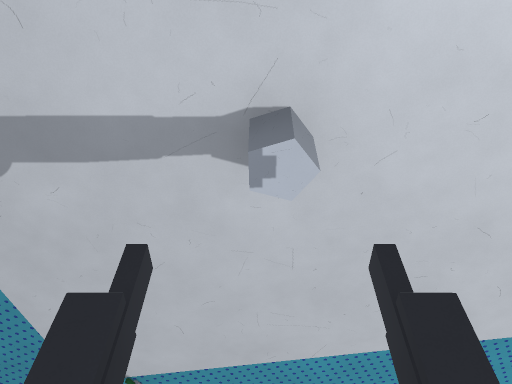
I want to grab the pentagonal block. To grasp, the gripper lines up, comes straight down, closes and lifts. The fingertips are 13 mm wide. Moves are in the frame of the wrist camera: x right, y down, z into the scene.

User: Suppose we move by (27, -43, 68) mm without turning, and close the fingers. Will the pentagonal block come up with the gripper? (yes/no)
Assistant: yes
